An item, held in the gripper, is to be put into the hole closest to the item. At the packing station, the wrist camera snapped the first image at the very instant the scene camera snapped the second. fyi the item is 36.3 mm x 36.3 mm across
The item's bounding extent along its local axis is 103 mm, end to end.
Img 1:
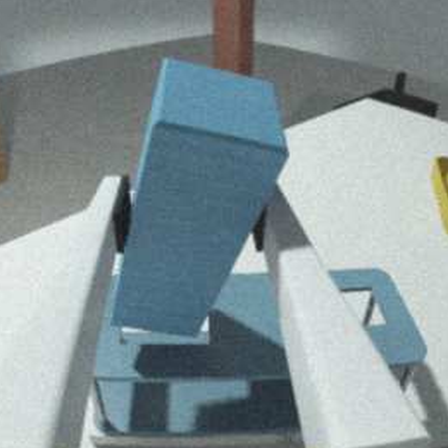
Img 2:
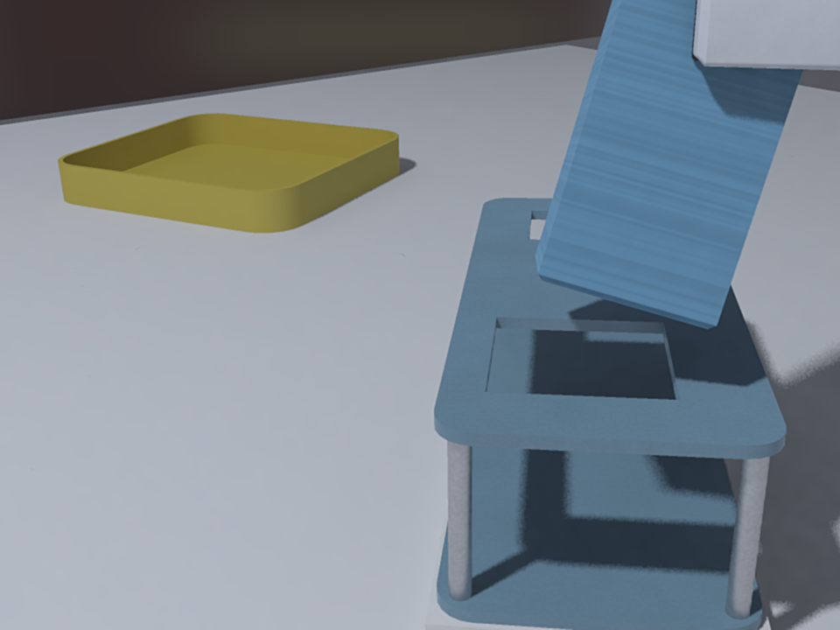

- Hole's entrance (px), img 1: [165, 313]
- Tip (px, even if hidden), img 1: [155, 297]
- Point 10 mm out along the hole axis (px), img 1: [164, 297]
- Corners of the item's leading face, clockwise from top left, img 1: [122, 260], [194, 272], [192, 336], [113, 324]
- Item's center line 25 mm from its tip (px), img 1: [167, 263]
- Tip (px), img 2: [616, 293]
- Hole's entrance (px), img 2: [580, 354]
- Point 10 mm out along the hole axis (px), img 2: [582, 313]
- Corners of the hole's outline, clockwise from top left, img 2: [496, 317], [663, 322], [680, 400], [485, 392]
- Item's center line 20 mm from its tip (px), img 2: [645, 203]
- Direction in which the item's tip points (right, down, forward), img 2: [-0.27, 0.95, 0.17]
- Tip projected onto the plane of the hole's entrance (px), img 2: [612, 362]
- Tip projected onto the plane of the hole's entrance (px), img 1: [158, 323]

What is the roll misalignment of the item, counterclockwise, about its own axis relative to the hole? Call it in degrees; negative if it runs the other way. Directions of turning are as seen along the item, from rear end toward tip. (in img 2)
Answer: 0.2

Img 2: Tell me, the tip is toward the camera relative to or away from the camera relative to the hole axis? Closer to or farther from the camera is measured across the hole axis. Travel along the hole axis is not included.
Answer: Toward

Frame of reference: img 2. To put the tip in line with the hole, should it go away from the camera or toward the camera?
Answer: Away

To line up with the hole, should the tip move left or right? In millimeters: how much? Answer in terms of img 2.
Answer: 7 mm left

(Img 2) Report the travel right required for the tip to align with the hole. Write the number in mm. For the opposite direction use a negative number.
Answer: -7

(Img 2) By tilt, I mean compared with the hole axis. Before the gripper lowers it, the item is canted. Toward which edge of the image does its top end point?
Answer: Right

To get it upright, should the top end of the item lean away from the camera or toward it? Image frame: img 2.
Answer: toward

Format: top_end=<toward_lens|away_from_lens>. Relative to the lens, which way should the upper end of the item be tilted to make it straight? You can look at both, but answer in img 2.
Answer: top_end=toward_lens

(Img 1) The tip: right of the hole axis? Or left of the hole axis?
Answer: Left

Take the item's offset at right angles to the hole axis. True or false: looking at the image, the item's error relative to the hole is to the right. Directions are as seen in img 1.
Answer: False
